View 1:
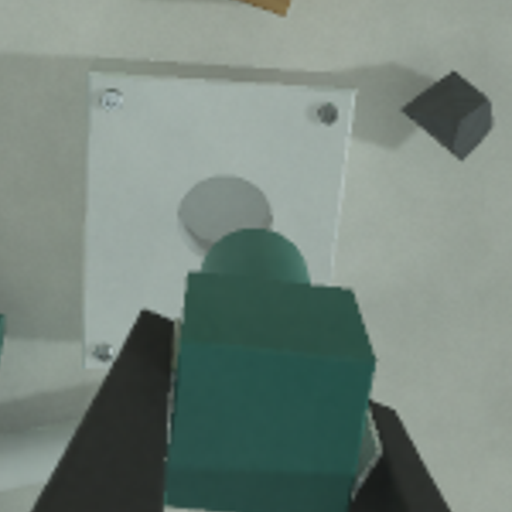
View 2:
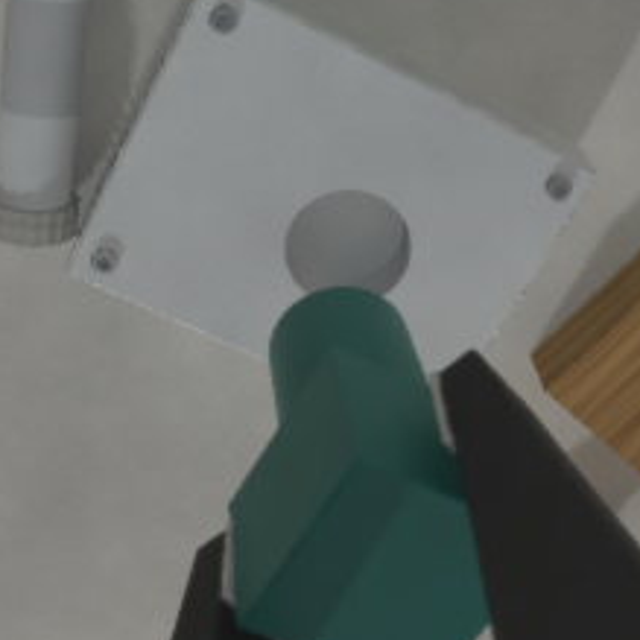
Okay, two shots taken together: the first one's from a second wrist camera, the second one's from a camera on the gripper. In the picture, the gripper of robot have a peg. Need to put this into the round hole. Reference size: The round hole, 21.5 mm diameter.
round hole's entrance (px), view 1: (224, 220)
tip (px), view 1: (253, 279)
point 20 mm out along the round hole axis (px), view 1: (226, 259)
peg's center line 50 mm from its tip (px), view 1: (264, 422)
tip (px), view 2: (339, 350)
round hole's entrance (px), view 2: (348, 249)
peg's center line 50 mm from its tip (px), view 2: (394, 565)
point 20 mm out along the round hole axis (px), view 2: (356, 301)
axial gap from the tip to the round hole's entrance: 27.3 mm
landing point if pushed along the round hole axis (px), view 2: (330, 274)
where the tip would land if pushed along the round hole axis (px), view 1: (247, 223)
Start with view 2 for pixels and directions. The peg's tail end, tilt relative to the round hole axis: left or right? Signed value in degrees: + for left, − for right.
-3.8
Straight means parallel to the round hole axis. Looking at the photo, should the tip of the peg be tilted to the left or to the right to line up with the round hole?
To the right.
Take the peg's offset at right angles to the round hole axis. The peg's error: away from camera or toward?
Away from the camera.
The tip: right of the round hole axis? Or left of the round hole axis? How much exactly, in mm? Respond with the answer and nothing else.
left, 3.4 mm
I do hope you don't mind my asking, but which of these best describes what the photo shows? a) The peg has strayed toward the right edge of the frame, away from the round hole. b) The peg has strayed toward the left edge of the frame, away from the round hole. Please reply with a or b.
b
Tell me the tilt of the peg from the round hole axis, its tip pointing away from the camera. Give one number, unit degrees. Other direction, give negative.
-1.0
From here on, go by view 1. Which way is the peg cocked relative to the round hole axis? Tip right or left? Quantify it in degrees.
right, 0.8°
